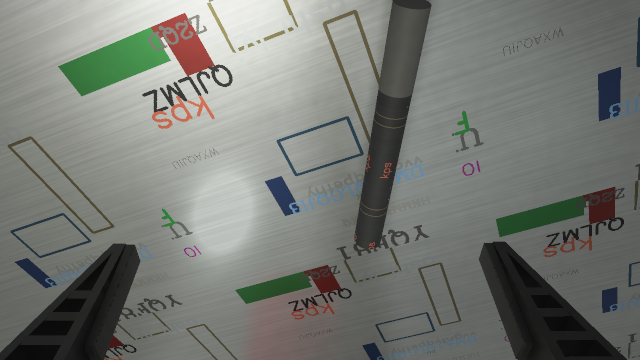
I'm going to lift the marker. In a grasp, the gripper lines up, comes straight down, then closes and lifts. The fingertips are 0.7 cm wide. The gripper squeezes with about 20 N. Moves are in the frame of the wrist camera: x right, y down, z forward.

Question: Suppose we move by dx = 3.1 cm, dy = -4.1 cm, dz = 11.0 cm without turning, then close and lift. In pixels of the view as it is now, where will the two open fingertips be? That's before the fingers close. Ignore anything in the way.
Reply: (284, 137) and (468, 137)

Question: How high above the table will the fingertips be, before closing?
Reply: 0.7 cm

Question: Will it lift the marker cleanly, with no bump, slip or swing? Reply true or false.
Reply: true

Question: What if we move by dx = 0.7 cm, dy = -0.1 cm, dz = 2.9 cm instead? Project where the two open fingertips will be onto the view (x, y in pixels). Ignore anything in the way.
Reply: (192, 234) and (471, 233)

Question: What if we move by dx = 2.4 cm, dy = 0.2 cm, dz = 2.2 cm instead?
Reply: (242, 246) and (532, 245)

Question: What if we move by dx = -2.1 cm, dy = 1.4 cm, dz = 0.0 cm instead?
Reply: (61, 303) and (405, 300)
